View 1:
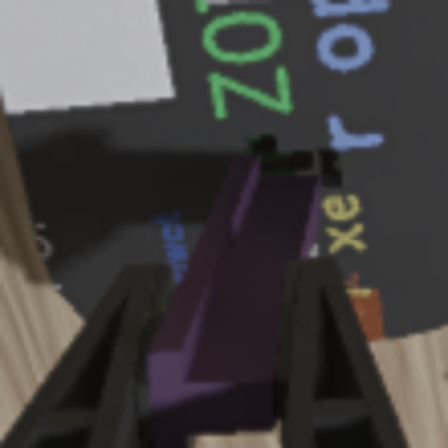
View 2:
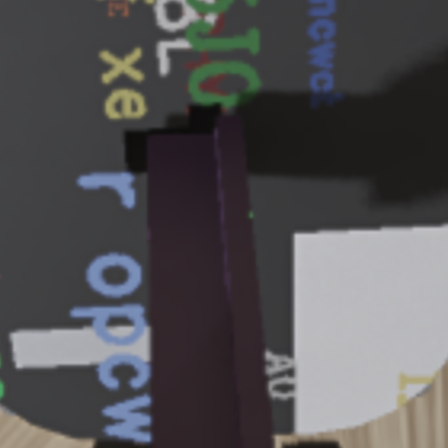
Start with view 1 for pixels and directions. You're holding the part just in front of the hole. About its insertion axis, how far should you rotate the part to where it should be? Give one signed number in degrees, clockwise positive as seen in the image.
-3.5°

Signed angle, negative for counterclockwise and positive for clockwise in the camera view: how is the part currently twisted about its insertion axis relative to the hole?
3.5°

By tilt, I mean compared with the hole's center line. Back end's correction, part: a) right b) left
a

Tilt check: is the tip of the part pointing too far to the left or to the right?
right

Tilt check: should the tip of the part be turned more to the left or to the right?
left

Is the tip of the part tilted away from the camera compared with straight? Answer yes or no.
yes

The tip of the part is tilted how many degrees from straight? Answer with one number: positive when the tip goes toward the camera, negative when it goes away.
-15.7°

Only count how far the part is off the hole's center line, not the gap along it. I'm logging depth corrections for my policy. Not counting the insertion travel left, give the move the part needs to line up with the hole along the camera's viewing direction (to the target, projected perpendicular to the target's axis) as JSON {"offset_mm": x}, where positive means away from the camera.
{"offset_mm": -2}

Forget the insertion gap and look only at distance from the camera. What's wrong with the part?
Too far from the camera.

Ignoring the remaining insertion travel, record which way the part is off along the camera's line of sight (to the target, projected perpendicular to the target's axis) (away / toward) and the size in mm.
Away, 2 mm

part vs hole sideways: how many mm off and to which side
2 mm, left
